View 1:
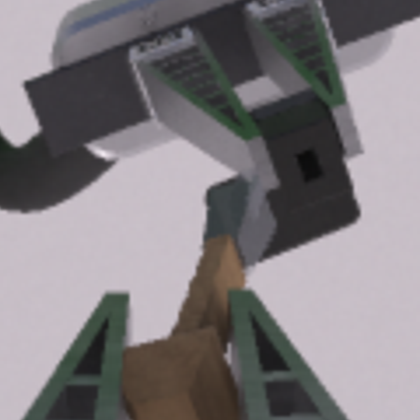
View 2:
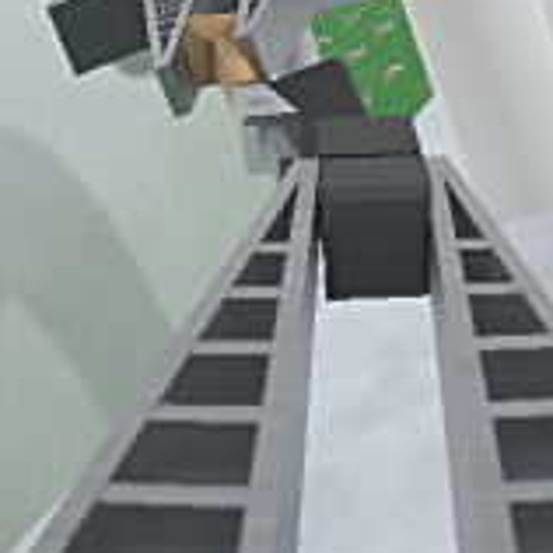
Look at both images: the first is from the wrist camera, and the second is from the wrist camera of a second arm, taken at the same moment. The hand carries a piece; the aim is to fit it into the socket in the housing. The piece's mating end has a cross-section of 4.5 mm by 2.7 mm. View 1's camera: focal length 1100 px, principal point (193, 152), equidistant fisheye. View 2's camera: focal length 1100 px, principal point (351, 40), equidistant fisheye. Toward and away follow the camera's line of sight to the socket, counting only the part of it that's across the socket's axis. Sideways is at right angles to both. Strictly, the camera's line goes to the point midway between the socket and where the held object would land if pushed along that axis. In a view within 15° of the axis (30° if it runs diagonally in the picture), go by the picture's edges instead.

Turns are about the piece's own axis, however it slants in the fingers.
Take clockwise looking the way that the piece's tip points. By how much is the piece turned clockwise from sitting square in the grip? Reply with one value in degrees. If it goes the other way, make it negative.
-19

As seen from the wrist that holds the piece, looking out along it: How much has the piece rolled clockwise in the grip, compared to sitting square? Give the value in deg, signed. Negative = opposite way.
-19
